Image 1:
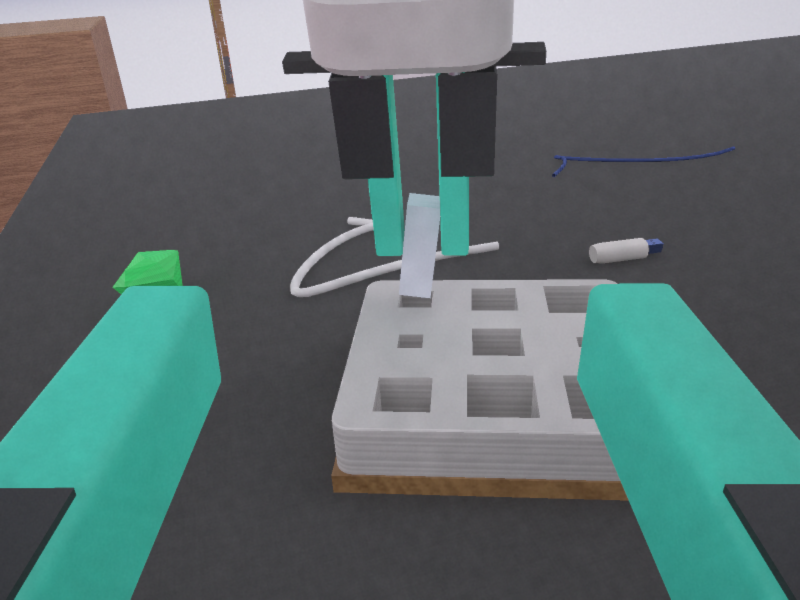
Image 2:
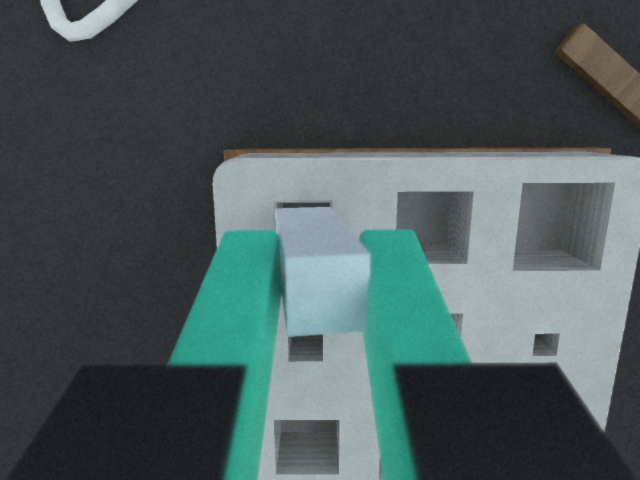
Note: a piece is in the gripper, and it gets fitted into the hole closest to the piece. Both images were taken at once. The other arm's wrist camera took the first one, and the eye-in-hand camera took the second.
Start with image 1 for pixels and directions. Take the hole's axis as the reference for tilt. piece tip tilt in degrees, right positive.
-7.6
